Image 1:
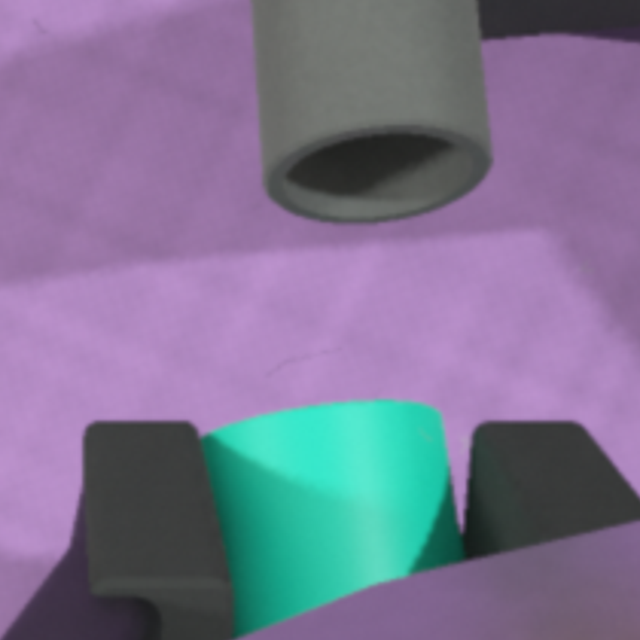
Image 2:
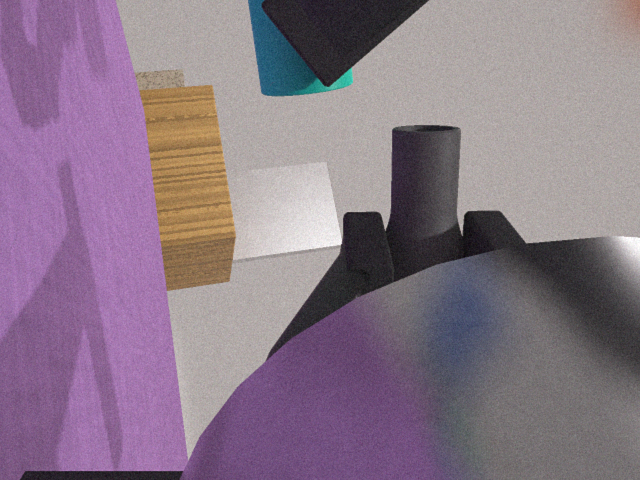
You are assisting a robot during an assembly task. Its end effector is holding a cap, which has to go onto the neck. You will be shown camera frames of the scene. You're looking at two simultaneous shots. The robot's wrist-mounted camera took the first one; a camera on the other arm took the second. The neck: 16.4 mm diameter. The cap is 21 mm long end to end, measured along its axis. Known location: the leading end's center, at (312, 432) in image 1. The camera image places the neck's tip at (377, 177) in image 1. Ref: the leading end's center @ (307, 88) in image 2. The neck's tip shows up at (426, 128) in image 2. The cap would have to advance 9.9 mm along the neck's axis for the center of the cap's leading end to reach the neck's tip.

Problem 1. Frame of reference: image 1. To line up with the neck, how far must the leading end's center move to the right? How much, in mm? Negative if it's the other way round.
6.5
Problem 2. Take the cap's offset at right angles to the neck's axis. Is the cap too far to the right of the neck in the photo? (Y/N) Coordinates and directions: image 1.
N
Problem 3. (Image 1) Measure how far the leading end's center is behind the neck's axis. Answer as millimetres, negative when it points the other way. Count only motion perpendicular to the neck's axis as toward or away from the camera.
27.7
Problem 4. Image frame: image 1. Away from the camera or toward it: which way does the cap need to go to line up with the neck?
toward
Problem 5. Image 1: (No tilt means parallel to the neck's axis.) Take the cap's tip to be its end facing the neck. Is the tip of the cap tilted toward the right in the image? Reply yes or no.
no
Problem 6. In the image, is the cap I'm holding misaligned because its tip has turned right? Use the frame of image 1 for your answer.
No
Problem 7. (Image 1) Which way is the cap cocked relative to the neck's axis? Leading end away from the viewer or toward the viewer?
Toward
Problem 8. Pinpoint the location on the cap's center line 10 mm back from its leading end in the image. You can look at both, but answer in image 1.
(329, 547)
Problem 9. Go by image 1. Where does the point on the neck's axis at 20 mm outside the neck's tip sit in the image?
(400, 441)
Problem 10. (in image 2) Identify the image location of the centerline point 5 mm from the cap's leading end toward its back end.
(304, 66)
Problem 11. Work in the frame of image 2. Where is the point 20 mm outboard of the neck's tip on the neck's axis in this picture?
(429, 40)
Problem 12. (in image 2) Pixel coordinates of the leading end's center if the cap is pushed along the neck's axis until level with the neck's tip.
(308, 130)
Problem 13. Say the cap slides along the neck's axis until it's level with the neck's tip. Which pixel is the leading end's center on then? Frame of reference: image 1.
(305, 325)
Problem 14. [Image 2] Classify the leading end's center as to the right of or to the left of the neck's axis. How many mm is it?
28.4 mm left
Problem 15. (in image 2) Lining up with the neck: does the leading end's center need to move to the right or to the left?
Right
